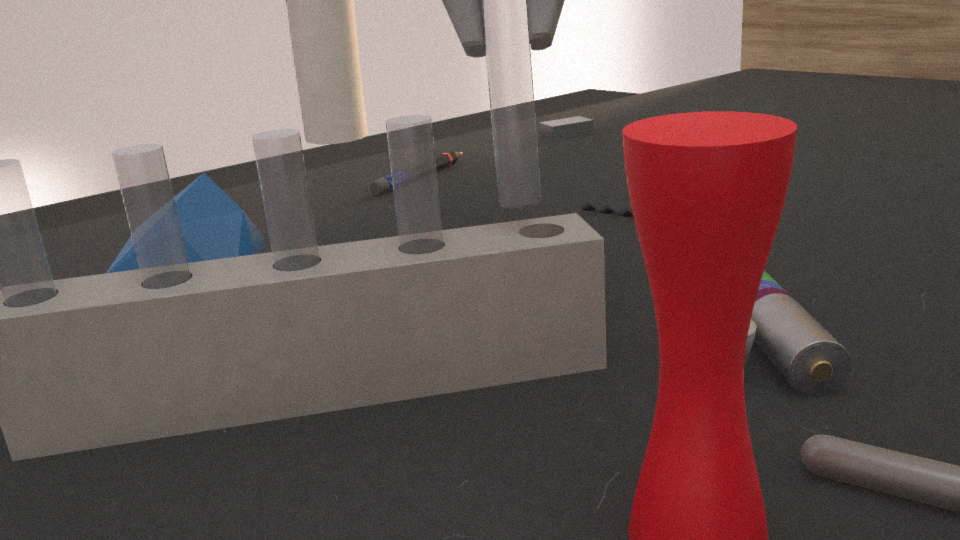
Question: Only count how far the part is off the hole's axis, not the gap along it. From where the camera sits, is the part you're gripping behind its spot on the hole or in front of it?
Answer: Behind

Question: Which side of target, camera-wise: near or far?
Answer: Far.

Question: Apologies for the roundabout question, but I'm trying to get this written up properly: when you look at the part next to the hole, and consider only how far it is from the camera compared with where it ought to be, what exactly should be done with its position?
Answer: Move it closer to the camera

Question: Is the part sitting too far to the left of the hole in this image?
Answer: Yes

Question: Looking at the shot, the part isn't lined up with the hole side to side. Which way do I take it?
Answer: Right
